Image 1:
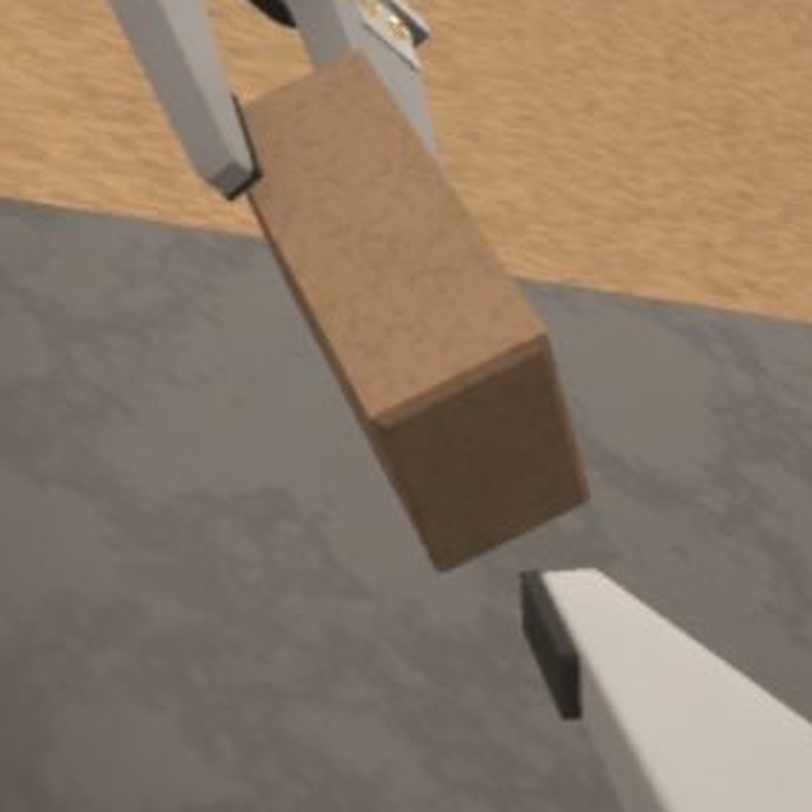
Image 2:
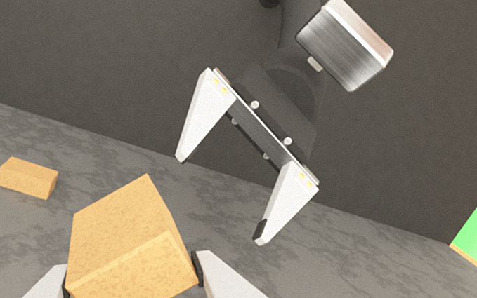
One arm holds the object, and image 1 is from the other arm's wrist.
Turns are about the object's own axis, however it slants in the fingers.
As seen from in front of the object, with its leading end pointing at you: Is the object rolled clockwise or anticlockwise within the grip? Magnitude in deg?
clockwise, 24 deg
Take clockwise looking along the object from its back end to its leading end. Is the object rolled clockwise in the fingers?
no
